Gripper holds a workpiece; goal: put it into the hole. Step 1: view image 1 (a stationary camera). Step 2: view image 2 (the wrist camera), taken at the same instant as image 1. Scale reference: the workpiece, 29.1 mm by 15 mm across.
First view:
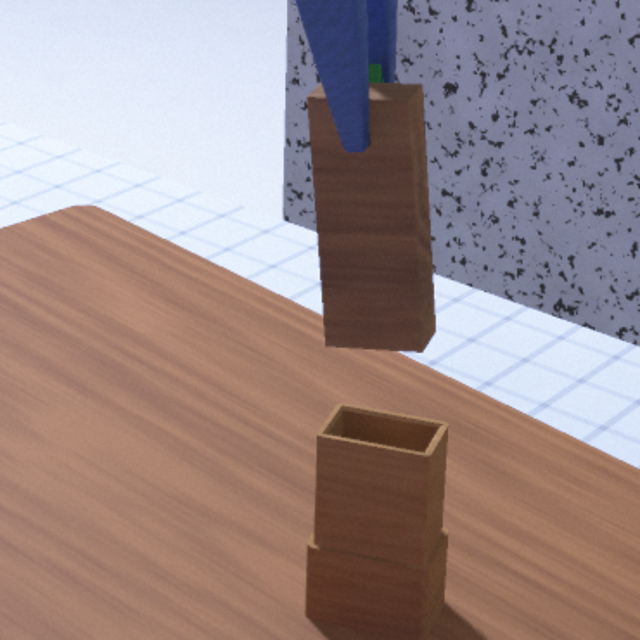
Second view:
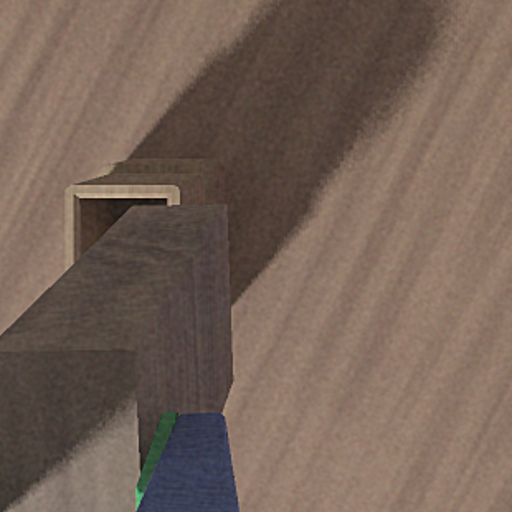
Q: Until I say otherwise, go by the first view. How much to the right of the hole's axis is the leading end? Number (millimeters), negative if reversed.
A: -1.8

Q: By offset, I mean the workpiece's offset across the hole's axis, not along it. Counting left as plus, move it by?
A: -1.8 mm

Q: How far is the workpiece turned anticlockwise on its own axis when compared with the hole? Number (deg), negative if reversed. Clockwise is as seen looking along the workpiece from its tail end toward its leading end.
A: 1

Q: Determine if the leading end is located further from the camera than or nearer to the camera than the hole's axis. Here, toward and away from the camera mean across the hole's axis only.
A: Nearer

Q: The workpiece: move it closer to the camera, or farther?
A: Farther

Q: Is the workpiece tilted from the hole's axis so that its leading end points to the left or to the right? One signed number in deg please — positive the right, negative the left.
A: 6

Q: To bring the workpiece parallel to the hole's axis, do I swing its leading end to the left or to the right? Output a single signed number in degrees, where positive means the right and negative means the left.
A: -6

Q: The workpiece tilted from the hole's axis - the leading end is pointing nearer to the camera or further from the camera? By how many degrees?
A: Nearer, 3°
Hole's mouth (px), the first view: (383,428)
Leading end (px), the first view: (381,339)
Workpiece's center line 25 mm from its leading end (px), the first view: (376,258)
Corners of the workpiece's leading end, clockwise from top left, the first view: (341,325), (436,331), (422,352), (325,346)
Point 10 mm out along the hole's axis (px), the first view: (384,399)
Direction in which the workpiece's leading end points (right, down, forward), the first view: [0.05, 0.94, 0.33]
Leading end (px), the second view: (183,294)
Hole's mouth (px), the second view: (122,278)
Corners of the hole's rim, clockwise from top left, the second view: (78,198), (166,198), (167,358), (79,359)
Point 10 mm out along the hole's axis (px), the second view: (112,286)
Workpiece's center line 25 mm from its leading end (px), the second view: (155,340)
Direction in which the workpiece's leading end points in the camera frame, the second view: [0.01, -0.13, 0.99]
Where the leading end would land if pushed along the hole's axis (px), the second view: (211,262)
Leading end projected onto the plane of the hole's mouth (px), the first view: (375,457)

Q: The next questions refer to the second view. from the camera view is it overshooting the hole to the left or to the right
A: to the right

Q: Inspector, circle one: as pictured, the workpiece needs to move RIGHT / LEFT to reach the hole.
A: Left
